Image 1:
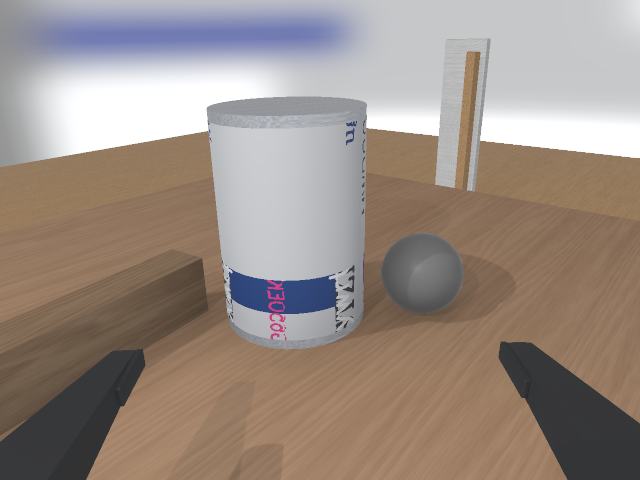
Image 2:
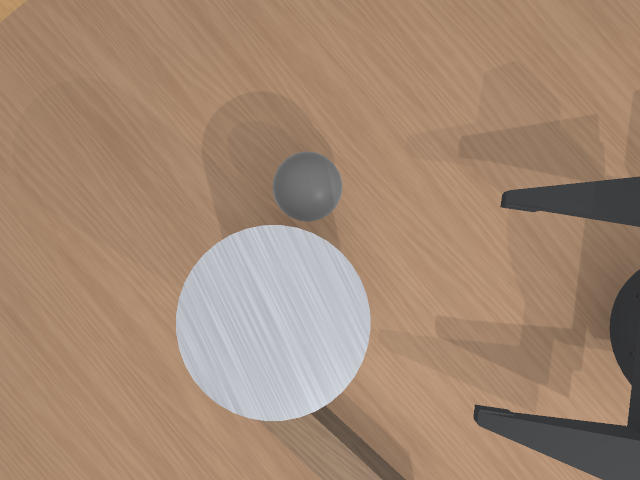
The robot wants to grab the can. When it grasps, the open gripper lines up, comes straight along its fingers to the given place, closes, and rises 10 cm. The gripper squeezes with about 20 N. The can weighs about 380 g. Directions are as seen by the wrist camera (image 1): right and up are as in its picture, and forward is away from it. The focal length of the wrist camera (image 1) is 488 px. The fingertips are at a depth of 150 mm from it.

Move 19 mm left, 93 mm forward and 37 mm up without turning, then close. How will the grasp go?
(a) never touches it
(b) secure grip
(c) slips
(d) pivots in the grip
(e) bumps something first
b
